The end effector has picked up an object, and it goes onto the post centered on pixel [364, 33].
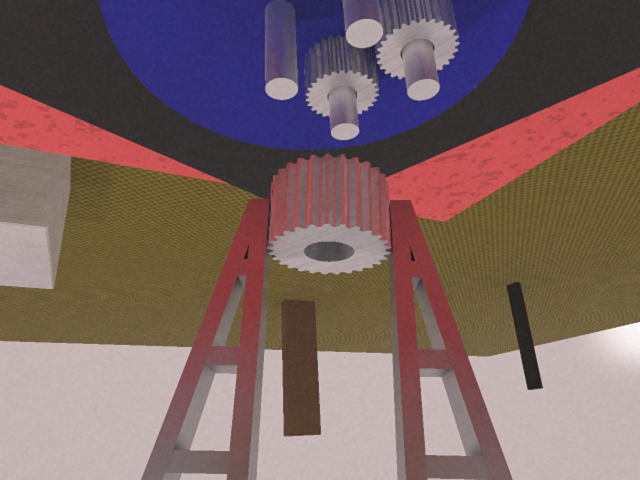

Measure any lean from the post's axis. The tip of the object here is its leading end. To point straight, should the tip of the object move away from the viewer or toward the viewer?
toward
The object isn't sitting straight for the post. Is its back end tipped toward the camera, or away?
Toward
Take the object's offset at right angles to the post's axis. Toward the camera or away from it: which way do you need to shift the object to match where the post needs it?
Away
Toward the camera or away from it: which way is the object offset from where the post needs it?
Toward
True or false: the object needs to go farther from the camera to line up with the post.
True
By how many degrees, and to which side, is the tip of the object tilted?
3° to the right
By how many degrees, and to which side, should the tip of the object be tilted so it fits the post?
3° to the left
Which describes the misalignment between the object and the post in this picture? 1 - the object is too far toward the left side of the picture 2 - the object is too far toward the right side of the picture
1
